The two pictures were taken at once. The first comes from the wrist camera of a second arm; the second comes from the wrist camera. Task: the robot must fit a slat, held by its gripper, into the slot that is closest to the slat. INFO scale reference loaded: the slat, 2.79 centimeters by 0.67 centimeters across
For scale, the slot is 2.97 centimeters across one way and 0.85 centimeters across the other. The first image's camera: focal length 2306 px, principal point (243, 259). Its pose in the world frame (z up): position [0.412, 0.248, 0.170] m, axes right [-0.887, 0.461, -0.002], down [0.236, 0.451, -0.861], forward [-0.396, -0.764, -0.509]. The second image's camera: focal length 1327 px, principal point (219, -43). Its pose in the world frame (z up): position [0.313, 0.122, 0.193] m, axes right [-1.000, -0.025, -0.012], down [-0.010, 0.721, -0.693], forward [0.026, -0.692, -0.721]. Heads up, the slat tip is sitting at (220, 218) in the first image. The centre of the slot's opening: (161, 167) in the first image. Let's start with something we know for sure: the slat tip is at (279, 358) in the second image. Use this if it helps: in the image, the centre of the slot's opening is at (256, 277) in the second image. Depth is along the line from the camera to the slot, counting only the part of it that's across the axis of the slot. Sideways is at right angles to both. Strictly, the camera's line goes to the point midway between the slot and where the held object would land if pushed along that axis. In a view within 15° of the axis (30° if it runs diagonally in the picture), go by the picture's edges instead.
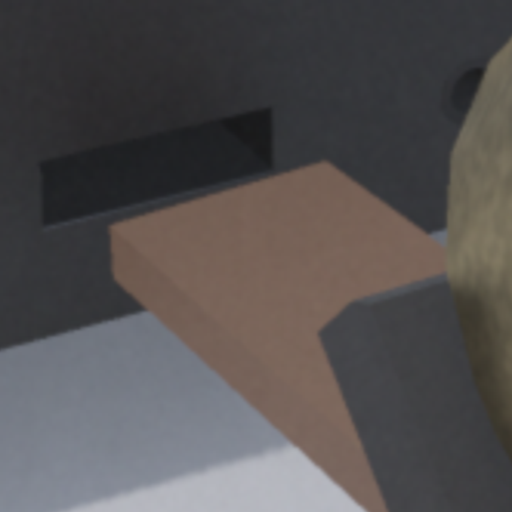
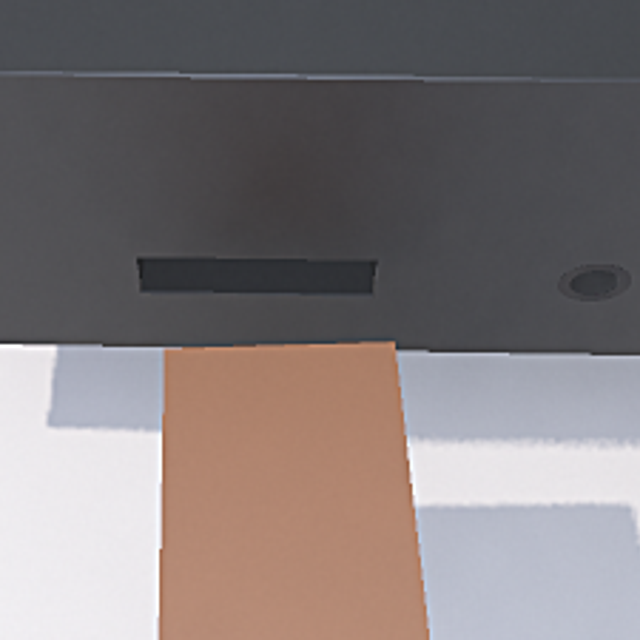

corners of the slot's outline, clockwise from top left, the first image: (41, 162), (274, 107), (274, 170), (44, 228)
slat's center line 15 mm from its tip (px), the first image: (287, 272)
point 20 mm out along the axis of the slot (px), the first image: (240, 244)
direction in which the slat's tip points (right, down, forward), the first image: [-0.49, -0.41, 0.77]
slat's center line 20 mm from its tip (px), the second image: (287, 521)
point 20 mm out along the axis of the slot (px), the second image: (255, 430)
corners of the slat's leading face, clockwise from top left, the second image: (164, 347), (395, 340), (391, 369), (167, 375)
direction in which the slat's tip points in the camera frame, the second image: [-0.01, -0.69, 0.72]
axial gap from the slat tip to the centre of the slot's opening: 10 mm
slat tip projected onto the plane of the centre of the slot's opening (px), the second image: (279, 288)
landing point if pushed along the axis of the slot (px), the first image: (183, 182)
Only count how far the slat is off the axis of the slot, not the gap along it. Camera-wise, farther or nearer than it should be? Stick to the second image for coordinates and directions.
Farther
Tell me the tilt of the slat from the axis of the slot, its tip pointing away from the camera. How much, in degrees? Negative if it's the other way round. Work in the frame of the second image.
2
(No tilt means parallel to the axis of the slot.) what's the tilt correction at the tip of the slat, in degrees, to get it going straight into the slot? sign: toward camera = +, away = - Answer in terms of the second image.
+2°
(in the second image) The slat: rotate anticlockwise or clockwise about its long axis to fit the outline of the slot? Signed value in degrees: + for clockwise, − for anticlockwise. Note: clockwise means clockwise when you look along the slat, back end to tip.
1
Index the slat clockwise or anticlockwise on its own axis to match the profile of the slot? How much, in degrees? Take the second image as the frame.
clockwise, 1 deg
